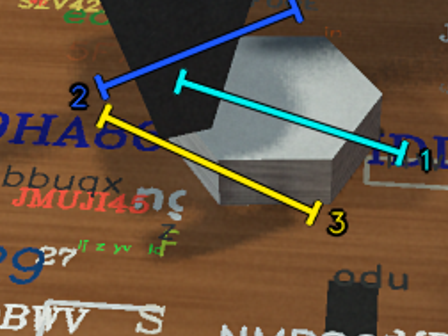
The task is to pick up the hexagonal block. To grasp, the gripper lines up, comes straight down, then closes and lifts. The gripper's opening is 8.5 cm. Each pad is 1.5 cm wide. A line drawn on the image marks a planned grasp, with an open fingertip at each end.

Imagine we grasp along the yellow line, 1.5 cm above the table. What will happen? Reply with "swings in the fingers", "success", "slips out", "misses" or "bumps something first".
slips out
